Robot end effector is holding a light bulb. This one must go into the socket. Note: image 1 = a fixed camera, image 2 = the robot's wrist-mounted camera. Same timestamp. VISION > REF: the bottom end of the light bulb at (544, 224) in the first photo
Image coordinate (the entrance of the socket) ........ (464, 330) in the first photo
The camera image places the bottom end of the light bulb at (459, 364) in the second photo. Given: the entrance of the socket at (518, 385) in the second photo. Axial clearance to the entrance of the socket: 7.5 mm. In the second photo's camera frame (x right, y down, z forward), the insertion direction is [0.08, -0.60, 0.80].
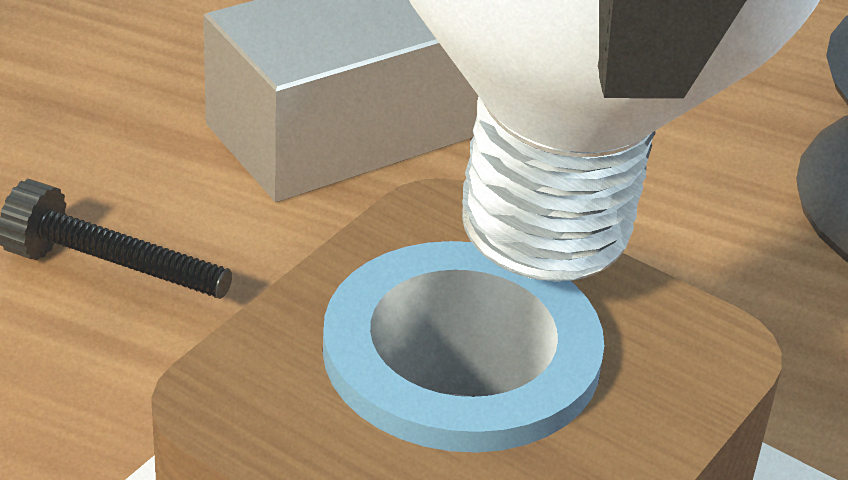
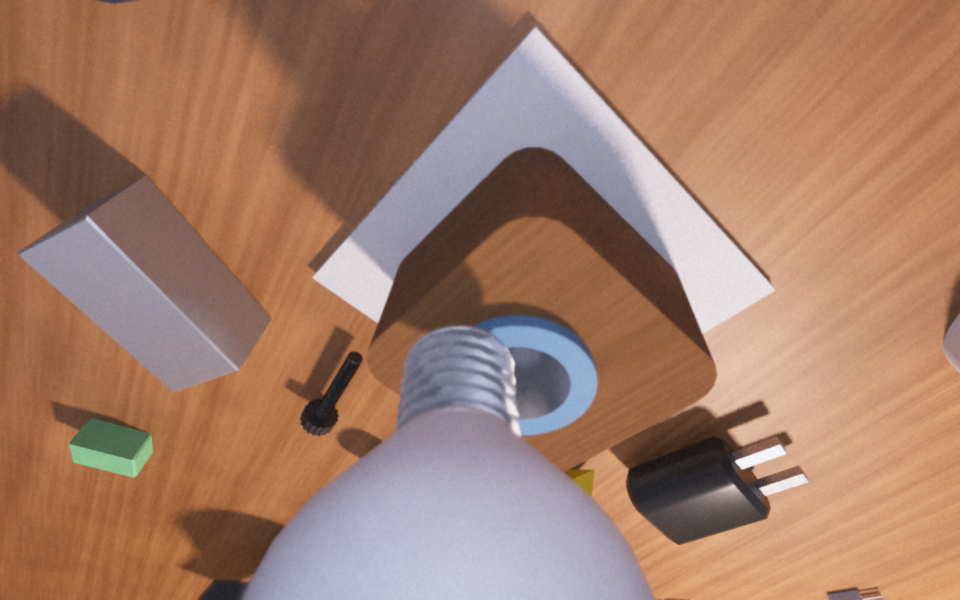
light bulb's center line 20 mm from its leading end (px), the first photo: (565, 122)
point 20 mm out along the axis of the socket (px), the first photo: (474, 222)
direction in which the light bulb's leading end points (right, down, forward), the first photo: [-0.10, 0.71, 0.69]
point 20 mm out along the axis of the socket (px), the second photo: (517, 448)
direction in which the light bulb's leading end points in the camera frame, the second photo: [-0.01, -0.58, 0.81]
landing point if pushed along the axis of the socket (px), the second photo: (462, 343)
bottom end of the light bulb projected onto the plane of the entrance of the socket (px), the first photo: (539, 262)

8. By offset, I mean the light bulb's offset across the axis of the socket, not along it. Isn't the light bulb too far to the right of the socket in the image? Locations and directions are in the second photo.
No

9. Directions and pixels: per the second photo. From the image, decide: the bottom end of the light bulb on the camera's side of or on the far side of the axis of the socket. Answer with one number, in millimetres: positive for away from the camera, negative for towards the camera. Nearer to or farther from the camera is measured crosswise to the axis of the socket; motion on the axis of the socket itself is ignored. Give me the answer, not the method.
-13

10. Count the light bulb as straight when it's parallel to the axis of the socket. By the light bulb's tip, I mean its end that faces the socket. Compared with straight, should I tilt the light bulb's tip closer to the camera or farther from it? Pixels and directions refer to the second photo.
Closer to the camera.

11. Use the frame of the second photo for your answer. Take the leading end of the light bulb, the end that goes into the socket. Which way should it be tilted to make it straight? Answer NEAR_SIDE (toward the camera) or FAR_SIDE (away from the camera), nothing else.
NEAR_SIDE

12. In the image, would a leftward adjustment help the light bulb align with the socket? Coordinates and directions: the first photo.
Yes

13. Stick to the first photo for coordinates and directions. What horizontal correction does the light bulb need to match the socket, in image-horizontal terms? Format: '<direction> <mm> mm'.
left 10 mm
